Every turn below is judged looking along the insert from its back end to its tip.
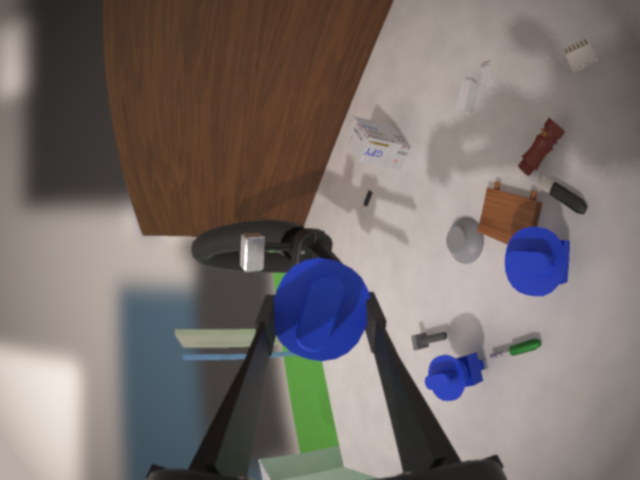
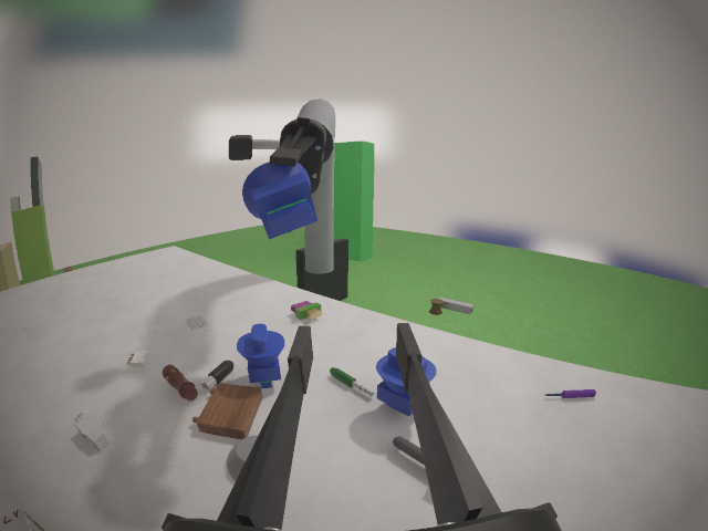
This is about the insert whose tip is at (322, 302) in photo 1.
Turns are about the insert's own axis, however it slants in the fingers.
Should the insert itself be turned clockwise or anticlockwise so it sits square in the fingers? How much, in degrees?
anticlockwise, 19°
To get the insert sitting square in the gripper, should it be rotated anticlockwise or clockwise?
anticlockwise
